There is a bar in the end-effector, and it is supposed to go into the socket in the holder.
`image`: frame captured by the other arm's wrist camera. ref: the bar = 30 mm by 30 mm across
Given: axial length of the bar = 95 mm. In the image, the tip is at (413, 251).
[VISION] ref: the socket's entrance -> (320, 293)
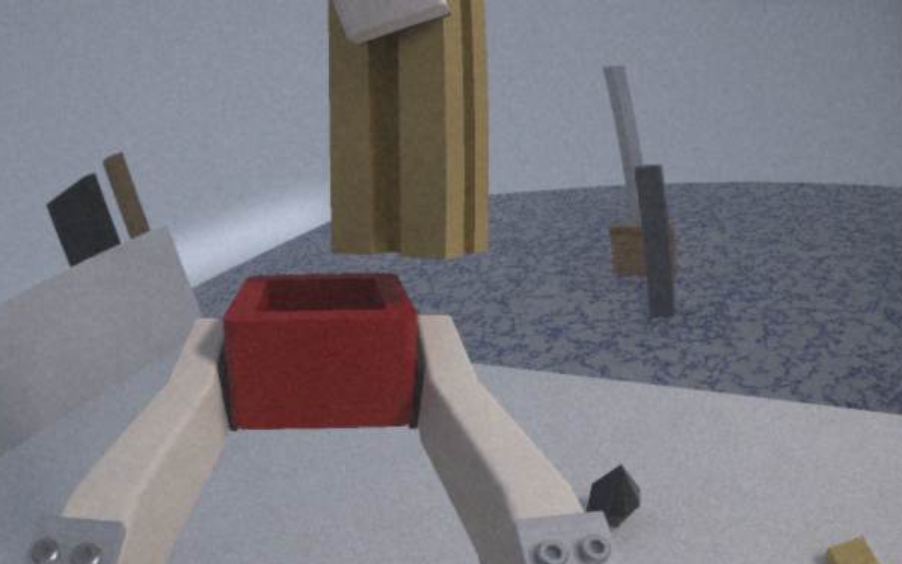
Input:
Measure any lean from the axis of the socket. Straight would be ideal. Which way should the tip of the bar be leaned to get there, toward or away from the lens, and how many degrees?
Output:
Away from the lens, 6°
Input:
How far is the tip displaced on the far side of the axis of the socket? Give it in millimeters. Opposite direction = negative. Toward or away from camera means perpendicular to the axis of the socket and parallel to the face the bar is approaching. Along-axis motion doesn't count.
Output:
2.7
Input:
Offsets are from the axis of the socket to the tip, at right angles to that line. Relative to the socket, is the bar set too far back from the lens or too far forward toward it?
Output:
Too far back from the lens, 2.7 mm.
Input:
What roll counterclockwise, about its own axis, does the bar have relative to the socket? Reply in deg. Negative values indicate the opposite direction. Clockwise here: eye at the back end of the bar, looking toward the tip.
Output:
-35
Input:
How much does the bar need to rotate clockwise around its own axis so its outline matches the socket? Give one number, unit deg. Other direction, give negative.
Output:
-35
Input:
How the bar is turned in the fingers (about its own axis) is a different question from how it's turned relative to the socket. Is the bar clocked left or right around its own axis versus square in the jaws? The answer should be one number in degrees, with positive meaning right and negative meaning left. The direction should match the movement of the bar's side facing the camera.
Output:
-15
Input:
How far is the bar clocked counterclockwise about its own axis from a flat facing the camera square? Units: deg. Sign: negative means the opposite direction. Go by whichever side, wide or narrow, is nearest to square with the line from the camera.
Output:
-26
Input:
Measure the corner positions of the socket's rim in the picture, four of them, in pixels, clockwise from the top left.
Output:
(267, 280), (375, 278), (386, 309), (253, 312)
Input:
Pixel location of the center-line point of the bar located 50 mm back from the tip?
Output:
(411, 58)
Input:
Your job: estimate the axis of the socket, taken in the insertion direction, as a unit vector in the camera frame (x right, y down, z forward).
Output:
[0.01, 0.93, 0.38]
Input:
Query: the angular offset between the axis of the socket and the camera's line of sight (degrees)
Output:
75 degrees
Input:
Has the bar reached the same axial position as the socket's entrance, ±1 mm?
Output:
no
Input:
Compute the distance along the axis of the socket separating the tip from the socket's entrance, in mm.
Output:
10.5 mm
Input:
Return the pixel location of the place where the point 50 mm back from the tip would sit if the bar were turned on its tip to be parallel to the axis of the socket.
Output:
(415, 54)
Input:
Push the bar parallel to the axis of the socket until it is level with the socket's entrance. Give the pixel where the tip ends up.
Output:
(412, 290)
